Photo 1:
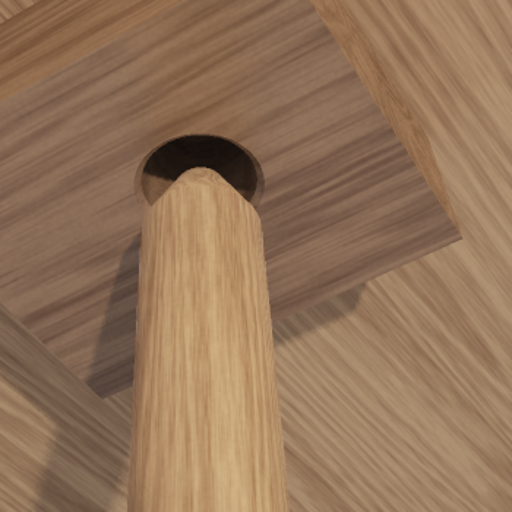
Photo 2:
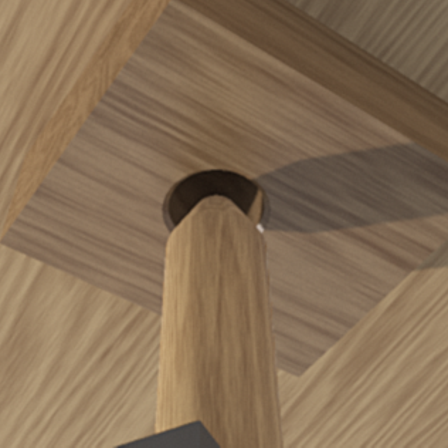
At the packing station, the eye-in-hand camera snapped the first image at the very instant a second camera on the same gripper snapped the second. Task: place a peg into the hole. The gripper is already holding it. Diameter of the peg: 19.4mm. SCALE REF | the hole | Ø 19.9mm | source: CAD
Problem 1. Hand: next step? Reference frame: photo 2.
It's lined up and straight, so guide it straight in.
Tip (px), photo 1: (200, 186)
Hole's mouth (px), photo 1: (199, 186)
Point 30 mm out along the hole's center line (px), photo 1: (202, 318)
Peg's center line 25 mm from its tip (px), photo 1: (203, 293)
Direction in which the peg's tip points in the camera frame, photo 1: [-0.03, -0.54, 0.84]
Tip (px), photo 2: (215, 211)
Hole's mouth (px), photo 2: (216, 211)
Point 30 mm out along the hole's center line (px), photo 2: (217, 323)
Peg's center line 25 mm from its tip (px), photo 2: (217, 302)
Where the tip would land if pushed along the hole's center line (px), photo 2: (215, 211)
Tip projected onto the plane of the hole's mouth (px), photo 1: (200, 186)

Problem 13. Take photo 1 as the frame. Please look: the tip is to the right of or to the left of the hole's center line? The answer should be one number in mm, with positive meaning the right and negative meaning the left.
0
